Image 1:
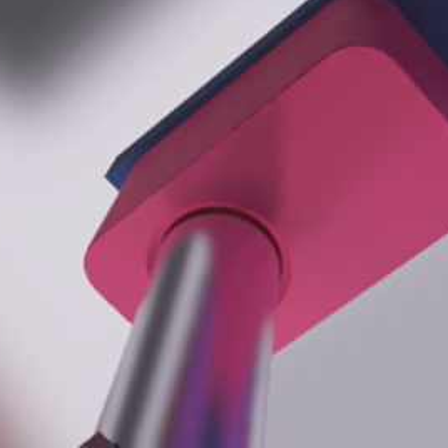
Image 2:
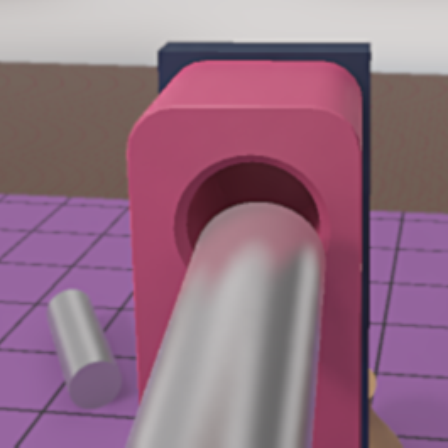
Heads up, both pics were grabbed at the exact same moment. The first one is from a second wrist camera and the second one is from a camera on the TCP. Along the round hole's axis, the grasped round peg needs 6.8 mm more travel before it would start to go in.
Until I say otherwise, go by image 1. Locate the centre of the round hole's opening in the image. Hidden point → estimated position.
[218, 267]
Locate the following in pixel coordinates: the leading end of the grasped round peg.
[217, 270]
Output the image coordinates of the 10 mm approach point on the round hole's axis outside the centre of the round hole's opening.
[209, 296]
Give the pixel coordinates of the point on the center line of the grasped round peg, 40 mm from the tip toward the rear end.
[187, 410]
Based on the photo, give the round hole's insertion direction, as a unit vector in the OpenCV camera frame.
[0.06, -0.32, 0.94]
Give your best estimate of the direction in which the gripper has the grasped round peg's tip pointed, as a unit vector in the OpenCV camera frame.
[0.00, -0.27, 0.96]
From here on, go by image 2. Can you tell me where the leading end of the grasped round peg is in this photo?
[260, 262]
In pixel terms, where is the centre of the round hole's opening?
[252, 230]
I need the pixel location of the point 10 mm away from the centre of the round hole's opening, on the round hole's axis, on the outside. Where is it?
[245, 252]
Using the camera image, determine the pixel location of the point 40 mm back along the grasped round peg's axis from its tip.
[229, 406]
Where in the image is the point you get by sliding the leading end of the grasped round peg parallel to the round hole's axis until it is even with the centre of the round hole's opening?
[264, 246]
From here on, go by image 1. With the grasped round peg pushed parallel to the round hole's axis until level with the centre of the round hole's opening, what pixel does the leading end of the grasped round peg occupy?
[223, 250]
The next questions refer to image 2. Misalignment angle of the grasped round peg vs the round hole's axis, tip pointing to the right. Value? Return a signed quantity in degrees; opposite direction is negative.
-1
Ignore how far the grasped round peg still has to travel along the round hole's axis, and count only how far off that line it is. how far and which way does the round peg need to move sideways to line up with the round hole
3.0 mm left
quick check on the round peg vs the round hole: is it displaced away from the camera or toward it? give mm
away from the camera, 2.6 mm
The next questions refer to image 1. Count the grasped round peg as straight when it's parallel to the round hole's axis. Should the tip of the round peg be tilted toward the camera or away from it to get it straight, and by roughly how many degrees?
Toward the camera, 4°
